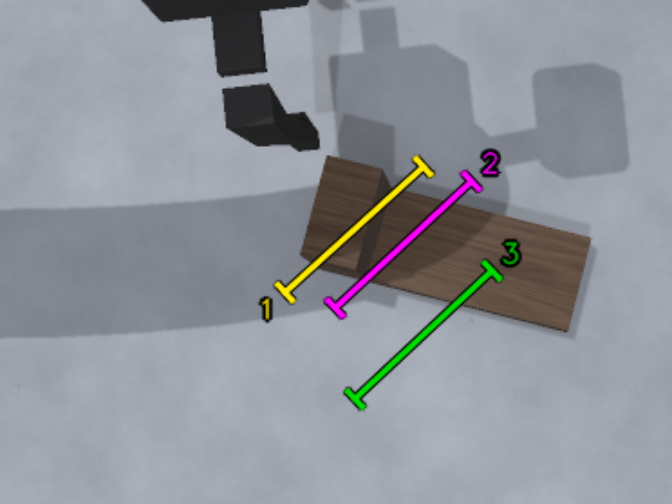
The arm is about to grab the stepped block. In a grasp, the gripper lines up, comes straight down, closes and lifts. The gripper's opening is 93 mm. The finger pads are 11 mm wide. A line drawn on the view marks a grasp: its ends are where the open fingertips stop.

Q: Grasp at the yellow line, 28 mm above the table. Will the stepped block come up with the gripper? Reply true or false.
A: true
